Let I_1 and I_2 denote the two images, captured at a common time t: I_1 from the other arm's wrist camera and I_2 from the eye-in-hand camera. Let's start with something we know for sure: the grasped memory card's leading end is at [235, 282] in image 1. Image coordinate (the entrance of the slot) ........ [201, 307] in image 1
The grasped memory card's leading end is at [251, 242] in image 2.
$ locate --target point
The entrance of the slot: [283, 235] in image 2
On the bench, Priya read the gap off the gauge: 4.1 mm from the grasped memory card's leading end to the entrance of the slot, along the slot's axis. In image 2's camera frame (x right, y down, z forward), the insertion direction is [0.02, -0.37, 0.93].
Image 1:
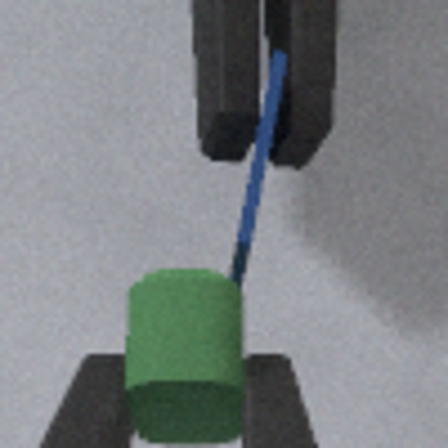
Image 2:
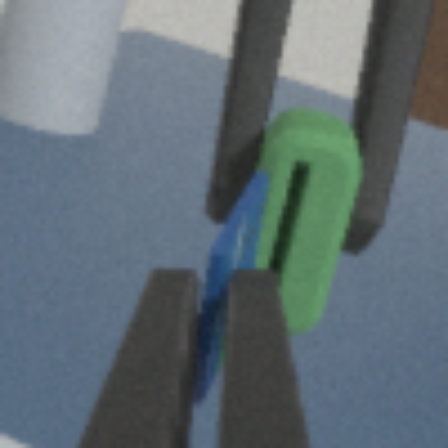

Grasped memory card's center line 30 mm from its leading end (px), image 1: [269, 109]
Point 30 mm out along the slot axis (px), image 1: [202, 116]
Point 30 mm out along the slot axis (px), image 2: [287, 303]
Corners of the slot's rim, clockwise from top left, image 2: [294, 161], [310, 165], [272, 306], [258, 303]
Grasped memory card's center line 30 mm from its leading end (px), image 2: [208, 325]
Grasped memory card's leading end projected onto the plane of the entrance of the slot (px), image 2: [252, 234]
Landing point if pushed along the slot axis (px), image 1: [235, 309]
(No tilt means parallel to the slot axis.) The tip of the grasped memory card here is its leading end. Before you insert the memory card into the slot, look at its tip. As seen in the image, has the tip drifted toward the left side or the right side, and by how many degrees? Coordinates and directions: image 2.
The right side, 11 degrees
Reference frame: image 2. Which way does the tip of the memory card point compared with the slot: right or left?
Right
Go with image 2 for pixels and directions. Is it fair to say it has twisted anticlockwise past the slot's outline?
Yes
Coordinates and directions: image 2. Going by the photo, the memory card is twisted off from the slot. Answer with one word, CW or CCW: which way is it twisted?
CCW
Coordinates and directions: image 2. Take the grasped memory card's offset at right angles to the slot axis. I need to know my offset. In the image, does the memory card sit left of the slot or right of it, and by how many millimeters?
Left of it, 5.0 mm
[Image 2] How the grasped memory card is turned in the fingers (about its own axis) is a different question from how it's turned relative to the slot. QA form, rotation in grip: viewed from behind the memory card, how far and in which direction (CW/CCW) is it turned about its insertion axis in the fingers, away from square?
8° CW
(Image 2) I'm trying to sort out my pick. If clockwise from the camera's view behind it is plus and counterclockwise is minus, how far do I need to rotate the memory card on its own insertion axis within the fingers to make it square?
-8°
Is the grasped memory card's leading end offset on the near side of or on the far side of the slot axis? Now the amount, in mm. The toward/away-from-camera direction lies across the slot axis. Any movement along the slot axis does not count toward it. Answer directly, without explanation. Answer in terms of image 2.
Near side, 0.3 mm
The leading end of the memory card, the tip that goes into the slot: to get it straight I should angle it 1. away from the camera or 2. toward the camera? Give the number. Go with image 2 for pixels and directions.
1
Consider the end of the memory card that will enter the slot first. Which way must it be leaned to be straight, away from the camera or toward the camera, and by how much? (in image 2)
Away from the camera, 4°
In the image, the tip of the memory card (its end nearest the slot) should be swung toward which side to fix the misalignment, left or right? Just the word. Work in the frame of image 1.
right
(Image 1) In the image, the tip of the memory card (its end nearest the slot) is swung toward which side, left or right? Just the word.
left
